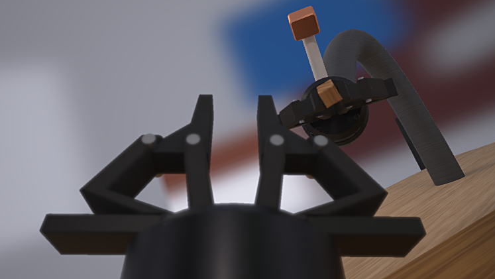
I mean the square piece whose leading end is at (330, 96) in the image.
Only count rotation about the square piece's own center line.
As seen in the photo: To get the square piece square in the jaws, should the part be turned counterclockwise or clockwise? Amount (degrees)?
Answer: 13 degrees clockwise
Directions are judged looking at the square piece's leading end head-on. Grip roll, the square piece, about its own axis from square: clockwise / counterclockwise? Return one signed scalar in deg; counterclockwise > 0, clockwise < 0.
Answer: 13
